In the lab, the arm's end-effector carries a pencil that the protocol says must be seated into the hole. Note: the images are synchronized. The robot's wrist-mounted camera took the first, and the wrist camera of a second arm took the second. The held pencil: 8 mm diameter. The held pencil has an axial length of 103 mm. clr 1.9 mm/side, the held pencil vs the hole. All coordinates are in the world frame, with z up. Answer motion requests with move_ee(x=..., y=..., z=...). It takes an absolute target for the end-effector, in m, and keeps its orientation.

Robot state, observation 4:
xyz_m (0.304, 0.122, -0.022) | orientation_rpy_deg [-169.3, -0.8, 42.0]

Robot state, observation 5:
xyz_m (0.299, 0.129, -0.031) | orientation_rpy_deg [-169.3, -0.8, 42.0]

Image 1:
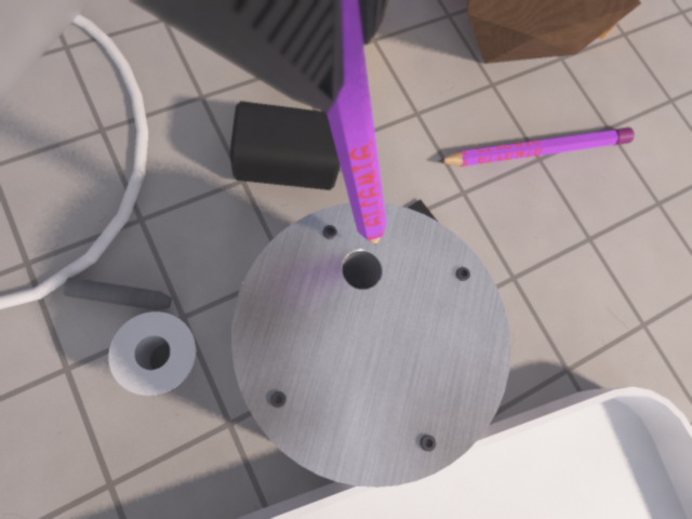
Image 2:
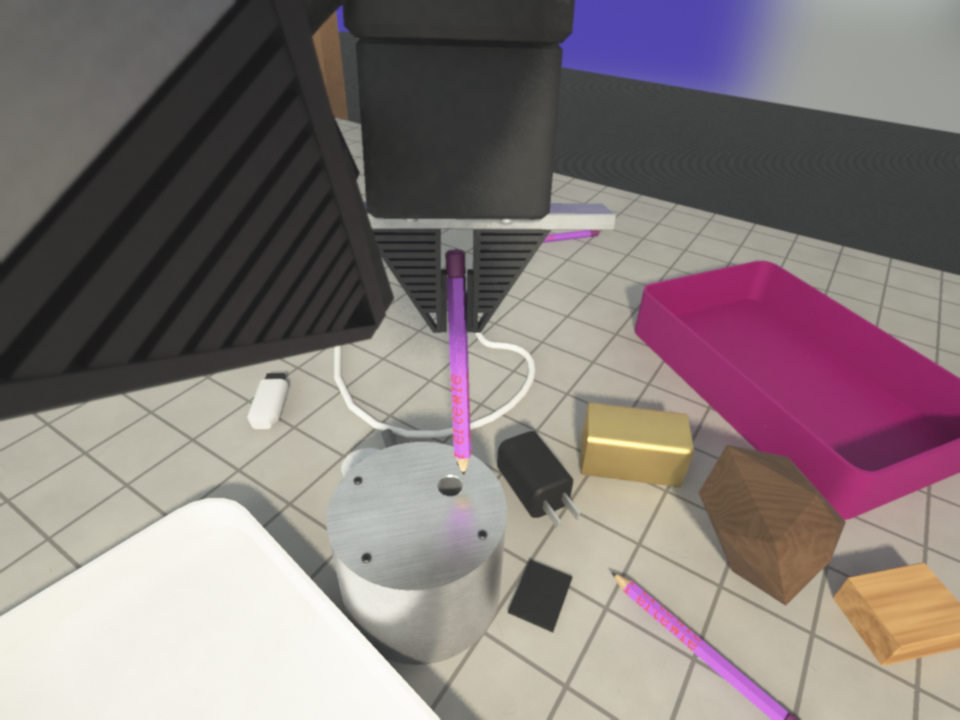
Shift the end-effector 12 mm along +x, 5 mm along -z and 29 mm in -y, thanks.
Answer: move_ee(x=0.311, y=0.100, z=-0.036)
